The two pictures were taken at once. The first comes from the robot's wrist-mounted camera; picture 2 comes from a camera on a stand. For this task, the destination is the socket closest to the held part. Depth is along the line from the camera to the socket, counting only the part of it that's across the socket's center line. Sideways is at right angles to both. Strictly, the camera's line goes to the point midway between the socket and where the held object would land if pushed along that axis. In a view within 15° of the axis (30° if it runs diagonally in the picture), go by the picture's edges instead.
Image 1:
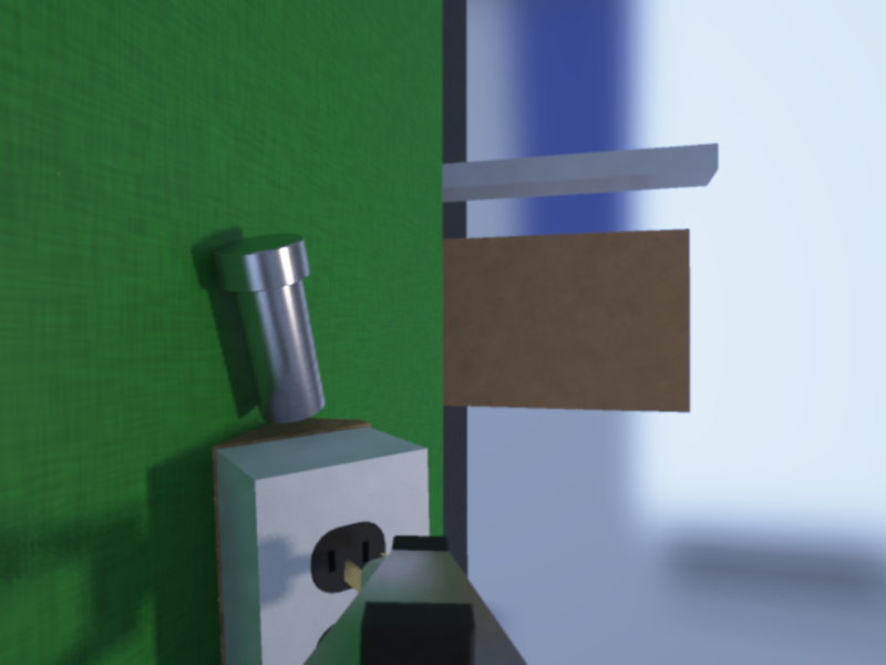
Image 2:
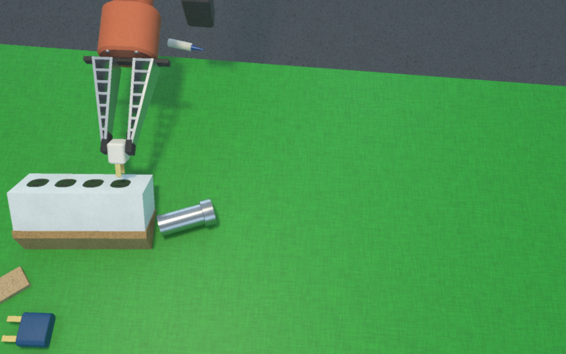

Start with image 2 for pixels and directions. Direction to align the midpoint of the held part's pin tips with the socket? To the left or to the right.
left

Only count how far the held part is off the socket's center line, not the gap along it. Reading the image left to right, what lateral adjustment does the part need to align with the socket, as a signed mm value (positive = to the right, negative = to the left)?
-0.7 mm

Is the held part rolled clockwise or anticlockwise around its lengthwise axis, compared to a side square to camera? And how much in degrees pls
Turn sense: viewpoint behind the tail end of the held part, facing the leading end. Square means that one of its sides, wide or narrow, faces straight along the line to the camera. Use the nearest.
Hard to tell from this view: somewhere between 34° clockwise and 4° anticlockwise. I'd look again from closer, or from another side.
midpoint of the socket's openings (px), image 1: (349, 557)
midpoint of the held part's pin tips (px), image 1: (363, 565)
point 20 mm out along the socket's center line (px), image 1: (376, 578)
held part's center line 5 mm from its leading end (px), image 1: (371, 571)
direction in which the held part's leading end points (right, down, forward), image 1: [-0.56, -0.04, 0.83]
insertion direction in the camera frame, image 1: [-0.56, -0.04, 0.83]
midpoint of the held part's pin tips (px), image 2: (120, 175)
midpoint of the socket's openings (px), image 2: (120, 183)
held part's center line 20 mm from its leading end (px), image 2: (119, 159)
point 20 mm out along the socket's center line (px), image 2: (119, 167)
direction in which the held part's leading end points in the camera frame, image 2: [-0.03, 0.93, 0.36]
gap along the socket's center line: 0.0108 m
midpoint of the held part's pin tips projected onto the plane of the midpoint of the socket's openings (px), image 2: (121, 183)
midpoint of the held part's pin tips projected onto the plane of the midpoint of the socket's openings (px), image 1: (349, 554)
